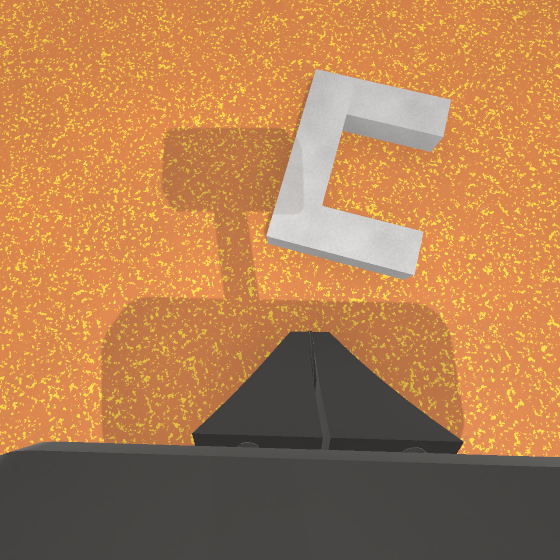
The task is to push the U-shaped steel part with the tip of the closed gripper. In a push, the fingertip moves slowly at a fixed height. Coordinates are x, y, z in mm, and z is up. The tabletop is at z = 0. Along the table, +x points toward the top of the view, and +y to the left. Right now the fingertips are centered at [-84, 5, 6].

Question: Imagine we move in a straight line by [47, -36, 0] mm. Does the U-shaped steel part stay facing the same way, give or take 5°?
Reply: No.

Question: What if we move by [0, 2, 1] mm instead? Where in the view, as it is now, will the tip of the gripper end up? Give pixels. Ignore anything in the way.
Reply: [305, 338]
